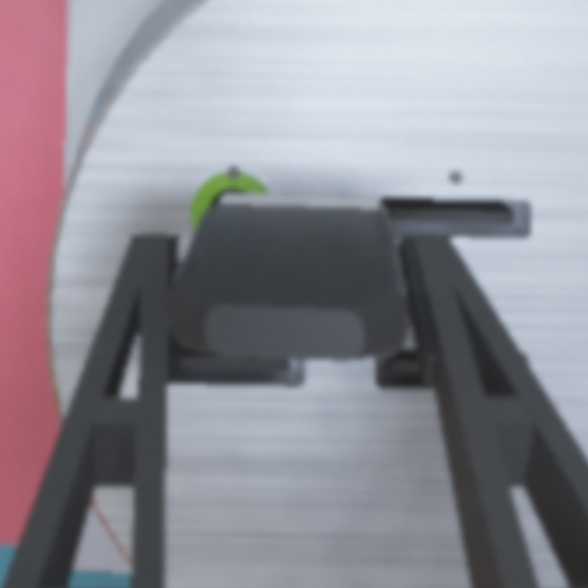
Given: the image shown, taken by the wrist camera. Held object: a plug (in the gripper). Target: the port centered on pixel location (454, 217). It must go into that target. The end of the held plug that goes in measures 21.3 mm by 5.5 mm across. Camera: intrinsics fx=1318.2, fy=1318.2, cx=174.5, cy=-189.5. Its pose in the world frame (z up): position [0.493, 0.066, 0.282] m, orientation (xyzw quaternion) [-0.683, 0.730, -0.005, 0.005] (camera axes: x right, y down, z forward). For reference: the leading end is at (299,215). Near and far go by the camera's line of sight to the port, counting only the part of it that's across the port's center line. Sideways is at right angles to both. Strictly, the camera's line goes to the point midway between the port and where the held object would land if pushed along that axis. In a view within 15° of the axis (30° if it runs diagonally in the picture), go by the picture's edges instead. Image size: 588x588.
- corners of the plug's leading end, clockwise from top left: (221,192), (377,197), (378,239), (221,233)
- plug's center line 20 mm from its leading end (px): (293,256)
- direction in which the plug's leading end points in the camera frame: [0.12, 0.06, 0.99]
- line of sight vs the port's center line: 20 degrees
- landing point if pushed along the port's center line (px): (296,208)

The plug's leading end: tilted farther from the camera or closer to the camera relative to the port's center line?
farther

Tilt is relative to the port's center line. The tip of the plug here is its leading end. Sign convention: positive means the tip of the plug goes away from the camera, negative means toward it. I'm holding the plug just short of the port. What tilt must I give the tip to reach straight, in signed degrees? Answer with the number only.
-6

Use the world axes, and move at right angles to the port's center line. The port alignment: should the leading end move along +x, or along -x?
-x

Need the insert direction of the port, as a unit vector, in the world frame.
[0.00, 0.00, -1.00]

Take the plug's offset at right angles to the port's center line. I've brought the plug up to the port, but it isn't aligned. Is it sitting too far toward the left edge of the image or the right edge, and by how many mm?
The left edge, 19 mm

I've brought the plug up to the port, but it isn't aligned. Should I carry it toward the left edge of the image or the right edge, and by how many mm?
The right edge, 19 mm

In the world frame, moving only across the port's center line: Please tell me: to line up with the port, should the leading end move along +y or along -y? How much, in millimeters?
22 mm -y

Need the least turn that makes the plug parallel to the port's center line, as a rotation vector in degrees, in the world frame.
[7, -3, 0]

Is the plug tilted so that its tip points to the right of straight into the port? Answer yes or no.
yes

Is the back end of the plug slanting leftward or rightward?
It slants leftward.

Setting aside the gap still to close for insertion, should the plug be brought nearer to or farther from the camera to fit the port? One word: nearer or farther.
farther

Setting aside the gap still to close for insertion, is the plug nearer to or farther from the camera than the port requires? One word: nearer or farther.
nearer
